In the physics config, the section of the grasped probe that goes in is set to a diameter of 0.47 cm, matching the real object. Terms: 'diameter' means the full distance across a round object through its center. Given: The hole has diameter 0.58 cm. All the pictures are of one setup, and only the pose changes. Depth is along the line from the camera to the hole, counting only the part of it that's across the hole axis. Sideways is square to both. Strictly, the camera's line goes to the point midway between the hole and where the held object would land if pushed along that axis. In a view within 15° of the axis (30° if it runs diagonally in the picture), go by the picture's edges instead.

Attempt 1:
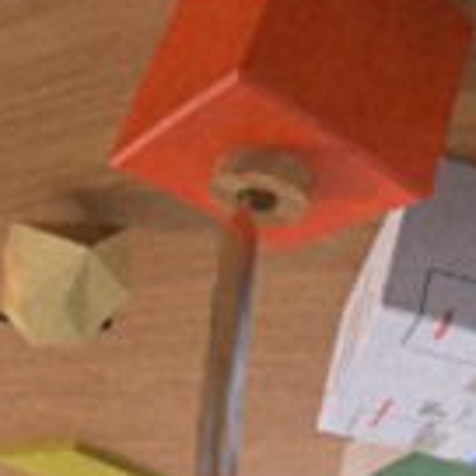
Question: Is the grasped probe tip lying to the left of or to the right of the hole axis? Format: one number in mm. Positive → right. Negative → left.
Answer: -2

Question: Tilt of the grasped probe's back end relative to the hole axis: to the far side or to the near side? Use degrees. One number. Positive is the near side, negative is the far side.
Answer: 7

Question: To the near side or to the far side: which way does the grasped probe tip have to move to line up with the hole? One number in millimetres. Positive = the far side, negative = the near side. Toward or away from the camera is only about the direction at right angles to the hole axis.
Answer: 3

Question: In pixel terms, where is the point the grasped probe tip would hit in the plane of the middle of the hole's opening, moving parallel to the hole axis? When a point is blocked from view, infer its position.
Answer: (249, 185)

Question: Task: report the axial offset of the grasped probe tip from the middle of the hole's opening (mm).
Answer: 2 mm

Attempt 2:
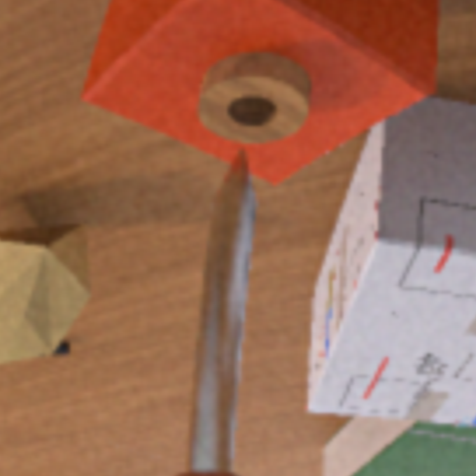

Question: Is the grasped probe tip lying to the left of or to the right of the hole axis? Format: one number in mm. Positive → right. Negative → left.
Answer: 0

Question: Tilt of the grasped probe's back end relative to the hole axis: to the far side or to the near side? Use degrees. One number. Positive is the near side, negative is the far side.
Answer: -5

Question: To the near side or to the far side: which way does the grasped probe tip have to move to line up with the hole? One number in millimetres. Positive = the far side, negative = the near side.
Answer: 1

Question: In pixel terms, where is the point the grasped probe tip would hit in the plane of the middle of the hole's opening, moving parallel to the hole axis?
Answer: (249, 104)

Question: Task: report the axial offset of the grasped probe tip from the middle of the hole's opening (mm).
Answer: 7 mm

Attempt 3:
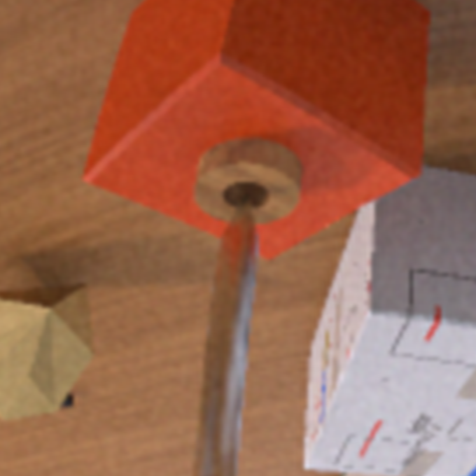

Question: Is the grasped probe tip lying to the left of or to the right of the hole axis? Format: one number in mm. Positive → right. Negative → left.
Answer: 0

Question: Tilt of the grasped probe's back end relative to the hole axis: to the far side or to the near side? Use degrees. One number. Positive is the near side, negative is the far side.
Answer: 0

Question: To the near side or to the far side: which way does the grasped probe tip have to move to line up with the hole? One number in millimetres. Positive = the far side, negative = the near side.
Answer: 0

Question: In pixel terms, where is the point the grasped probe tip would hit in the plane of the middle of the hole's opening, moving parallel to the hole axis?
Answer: (246, 195)

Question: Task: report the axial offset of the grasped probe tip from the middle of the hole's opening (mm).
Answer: 0 mm

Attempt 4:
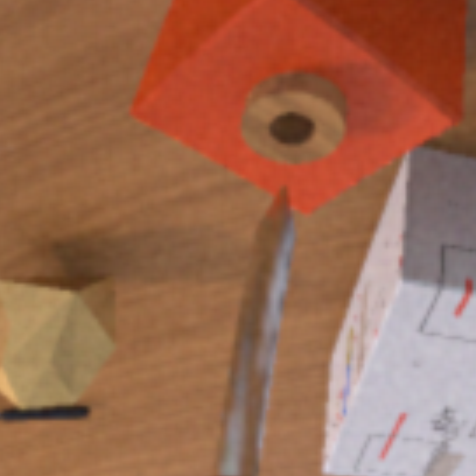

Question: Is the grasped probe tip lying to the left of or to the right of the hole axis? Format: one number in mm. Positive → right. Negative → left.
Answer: 0

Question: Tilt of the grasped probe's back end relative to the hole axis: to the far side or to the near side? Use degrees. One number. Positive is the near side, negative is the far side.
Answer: -8

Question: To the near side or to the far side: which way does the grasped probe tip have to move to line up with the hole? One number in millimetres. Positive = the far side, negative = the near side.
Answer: -1

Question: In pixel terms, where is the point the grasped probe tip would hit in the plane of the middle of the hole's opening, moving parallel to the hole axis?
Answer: (294, 136)

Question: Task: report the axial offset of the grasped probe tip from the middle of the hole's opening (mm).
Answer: 9 mm

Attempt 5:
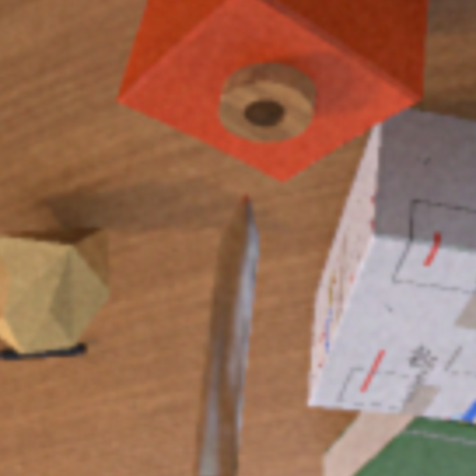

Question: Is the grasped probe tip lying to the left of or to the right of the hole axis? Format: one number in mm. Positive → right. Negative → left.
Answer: -1

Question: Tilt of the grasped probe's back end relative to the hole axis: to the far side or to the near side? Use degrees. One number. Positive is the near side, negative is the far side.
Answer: 0

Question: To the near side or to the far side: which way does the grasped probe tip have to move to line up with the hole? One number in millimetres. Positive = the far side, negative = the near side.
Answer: 5

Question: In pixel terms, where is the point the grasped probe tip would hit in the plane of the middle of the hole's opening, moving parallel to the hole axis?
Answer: (264, 89)

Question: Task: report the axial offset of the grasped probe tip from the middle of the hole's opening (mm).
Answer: 19 mm

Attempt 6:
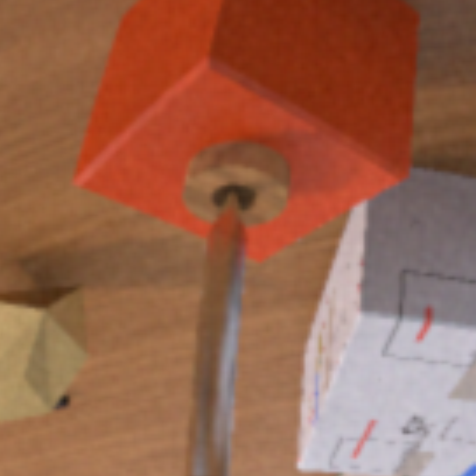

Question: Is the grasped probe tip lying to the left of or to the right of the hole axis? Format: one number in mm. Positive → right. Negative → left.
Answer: 0

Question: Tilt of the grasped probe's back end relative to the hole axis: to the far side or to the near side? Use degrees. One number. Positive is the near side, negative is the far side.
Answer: -1

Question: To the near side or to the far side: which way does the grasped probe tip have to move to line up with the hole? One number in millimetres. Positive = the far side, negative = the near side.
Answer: 2

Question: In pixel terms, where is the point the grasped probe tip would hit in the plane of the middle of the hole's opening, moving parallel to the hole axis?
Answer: (233, 190)

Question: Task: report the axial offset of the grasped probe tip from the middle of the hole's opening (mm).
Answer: 0 mm

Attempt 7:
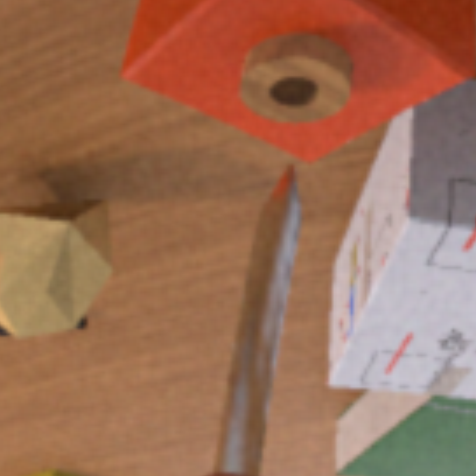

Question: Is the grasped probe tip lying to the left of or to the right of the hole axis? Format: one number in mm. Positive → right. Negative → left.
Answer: 1

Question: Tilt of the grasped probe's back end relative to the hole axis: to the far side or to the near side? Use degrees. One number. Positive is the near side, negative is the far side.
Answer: -1

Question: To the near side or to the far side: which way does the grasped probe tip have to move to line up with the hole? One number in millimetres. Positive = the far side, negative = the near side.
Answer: -2

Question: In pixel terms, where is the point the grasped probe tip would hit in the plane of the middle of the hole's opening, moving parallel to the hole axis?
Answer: (298, 103)

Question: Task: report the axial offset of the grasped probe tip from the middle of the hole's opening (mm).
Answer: 10 mm
